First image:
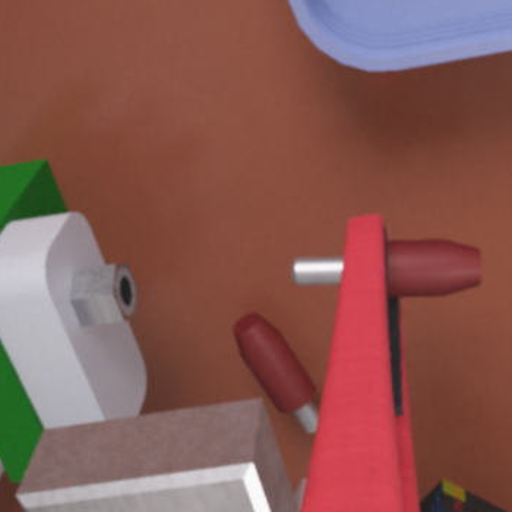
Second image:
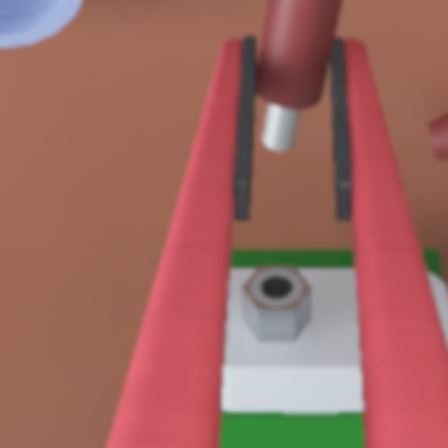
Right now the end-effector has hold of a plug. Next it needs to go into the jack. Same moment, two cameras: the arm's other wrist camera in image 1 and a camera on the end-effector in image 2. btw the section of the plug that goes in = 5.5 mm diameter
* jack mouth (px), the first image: (125, 291)
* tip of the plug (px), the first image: (292, 271)
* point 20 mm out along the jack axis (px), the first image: (221, 278)
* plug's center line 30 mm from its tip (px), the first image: (446, 267)
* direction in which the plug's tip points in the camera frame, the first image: [-1.00, 0.02, 0.02]
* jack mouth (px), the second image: (276, 287)
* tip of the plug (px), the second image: (277, 144)
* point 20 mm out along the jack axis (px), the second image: (275, 207)
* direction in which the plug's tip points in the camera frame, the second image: [-0.16, 0.84, 0.52]
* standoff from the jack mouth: 34 mm
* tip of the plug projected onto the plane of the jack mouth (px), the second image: (279, 289)
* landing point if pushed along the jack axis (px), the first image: (126, 294)
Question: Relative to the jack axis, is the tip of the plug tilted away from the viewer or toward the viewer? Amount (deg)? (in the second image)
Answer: toward, 2.4°
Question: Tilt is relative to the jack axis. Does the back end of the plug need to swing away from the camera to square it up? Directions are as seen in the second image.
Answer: No
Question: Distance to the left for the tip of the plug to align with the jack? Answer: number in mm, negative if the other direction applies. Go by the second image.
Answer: 0
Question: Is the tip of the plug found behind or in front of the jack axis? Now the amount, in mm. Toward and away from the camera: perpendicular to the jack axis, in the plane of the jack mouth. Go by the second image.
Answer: 0 mm
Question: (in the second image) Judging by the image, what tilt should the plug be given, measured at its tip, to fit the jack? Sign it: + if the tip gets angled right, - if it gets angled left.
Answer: 9.2°
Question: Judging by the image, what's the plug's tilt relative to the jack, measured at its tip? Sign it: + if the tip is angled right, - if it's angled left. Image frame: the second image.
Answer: -9.2°
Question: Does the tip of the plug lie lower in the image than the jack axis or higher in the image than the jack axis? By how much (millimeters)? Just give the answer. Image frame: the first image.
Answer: lower, 1 mm
